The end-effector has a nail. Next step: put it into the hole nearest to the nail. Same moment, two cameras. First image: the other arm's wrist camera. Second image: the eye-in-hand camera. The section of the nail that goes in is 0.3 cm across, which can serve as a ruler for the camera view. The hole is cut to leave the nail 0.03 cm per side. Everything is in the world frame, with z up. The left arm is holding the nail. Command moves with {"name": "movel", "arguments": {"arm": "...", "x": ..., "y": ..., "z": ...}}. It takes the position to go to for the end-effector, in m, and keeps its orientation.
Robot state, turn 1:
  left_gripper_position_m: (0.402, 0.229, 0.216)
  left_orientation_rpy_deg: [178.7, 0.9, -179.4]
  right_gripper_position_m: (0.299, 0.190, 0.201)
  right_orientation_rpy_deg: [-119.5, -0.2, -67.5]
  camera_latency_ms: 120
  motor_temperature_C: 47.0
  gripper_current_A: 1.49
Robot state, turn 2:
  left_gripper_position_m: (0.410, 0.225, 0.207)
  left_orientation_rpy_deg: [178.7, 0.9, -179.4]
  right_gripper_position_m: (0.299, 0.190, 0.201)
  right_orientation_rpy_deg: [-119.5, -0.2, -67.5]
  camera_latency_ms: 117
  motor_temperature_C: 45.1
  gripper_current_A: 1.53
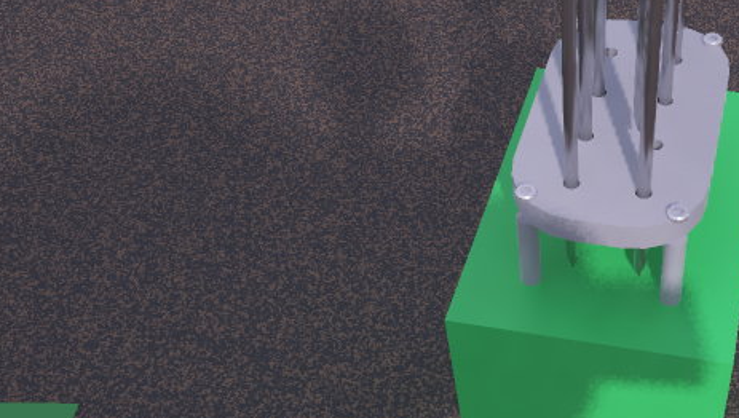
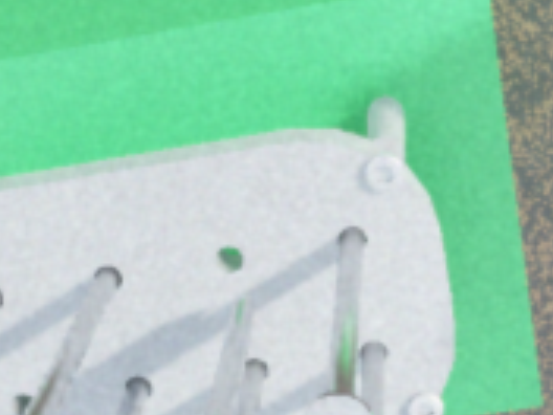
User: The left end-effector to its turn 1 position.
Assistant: {"name": "movel", "arguments": {"arm": "left", "x": 0.402, "y": 0.229, "z": 0.216}}
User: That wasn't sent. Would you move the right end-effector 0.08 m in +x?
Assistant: {"name": "movel", "arguments": {"arm": "right", "x": 0.379, "y": 0.190, "z": 0.201}}
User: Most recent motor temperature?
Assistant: 45.1 C
